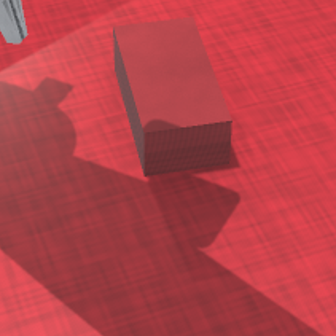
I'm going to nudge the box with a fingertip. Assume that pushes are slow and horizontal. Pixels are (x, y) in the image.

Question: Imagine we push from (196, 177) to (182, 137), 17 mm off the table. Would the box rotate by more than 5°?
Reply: No.
